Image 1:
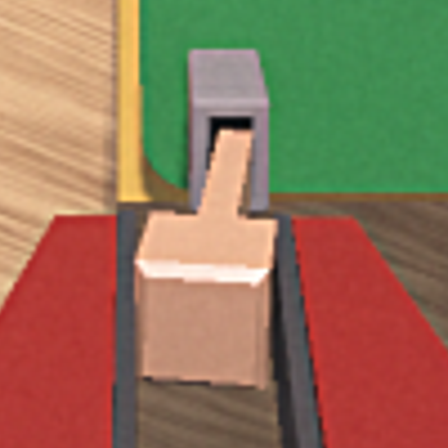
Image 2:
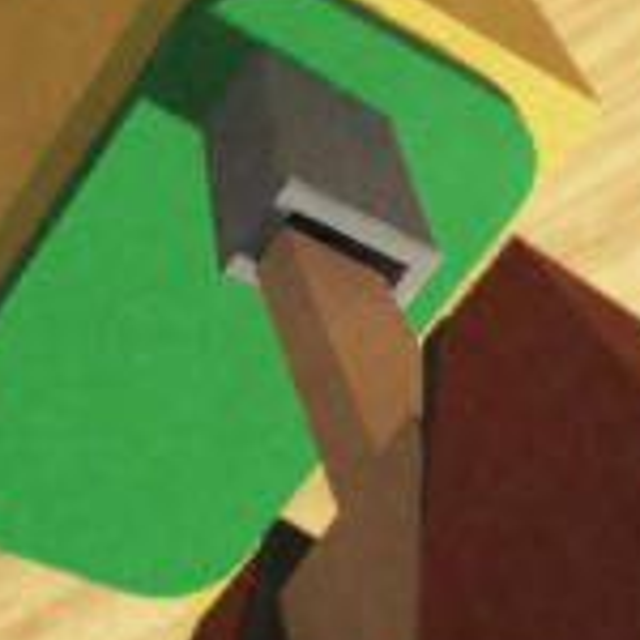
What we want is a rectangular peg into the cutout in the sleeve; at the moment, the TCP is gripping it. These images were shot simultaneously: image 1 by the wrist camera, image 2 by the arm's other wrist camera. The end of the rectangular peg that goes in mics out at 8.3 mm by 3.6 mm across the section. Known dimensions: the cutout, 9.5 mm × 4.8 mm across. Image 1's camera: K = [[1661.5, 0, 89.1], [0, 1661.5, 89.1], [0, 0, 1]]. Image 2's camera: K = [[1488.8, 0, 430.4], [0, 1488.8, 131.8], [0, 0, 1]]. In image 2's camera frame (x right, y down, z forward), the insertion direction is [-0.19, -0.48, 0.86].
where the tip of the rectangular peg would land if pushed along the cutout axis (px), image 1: (235, 164)
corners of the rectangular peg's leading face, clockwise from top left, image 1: (219, 129), (253, 131), (250, 201), (218, 200)
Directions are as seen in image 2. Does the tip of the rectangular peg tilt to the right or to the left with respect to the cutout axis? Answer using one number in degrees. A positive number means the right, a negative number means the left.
-5
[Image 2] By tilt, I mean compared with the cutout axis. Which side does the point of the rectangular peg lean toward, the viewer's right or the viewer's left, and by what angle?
The viewer's left, 5°
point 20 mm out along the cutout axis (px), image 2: (380, 462)
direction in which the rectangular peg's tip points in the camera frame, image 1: [0.16, -0.30, 0.94]
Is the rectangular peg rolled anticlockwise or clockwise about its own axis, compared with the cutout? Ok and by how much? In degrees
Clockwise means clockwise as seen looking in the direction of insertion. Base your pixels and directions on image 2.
clockwise, 1°
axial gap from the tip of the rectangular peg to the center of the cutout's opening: 0.4 mm
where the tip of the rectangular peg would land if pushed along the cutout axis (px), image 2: (318, 267)
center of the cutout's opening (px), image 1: (230, 158)
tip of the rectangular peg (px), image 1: (235, 165)
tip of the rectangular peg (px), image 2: (319, 270)
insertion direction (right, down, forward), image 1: [0.03, -0.30, 0.95]
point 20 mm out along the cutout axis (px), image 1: (240, 226)
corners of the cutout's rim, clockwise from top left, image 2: (293, 210), (408, 267), (369, 318), (254, 264)
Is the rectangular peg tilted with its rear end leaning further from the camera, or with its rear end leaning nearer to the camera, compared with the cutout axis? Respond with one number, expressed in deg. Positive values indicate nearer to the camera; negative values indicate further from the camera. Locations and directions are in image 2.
5
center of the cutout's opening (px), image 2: (332, 265)
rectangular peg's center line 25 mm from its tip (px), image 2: (413, 489)
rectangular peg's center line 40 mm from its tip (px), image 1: (201, 321)
